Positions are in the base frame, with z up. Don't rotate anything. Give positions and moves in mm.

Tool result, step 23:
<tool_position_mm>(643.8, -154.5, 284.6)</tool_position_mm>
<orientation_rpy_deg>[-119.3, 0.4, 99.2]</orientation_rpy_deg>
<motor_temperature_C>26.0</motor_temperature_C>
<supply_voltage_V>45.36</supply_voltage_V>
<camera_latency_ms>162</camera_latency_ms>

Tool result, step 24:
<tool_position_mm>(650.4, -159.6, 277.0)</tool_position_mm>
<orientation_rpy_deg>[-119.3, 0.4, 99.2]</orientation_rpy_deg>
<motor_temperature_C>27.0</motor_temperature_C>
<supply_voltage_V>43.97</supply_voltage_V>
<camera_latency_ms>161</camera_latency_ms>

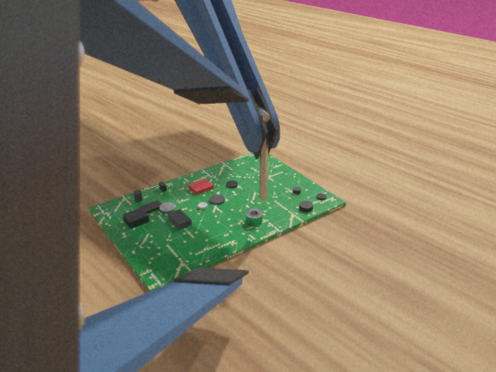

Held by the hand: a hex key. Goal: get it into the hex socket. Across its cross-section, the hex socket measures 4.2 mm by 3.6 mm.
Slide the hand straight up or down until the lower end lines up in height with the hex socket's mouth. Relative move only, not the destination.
(0.0, 0.0, -10.4)
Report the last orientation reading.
[-119.3, 0.4, 99.2]
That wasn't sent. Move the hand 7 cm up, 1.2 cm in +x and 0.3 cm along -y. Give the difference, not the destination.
(12.0, -3.0, 70.0)
